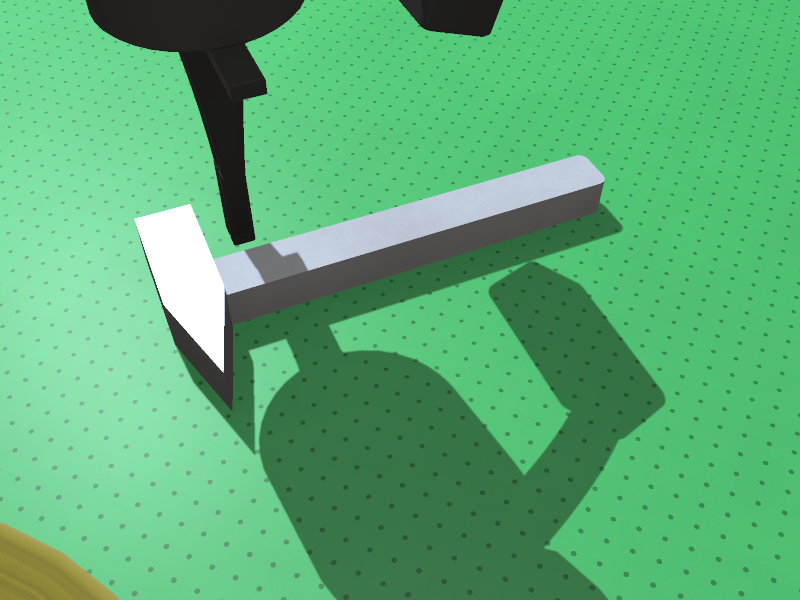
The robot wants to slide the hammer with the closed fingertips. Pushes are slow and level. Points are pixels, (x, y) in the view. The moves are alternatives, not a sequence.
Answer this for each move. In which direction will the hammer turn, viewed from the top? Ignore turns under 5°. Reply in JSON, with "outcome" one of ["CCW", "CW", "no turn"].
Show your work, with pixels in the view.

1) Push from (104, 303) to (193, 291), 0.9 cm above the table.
Center of mass: (217, 283)
The line of the push goes through the center of mass.
That leaves almost no lever to turn it.
Answer: {"outcome": "no turn"}

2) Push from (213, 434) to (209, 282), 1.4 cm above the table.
Center of mass: (217, 283)
Looking along the push, its line passes 0.3 cm left of the center of mass.
The fingertip meets that side 60° from head-on, so it slides along it, and the force ends up right of the center of mass.
That turns it counterclockwise.
Answer: {"outcome": "CCW"}
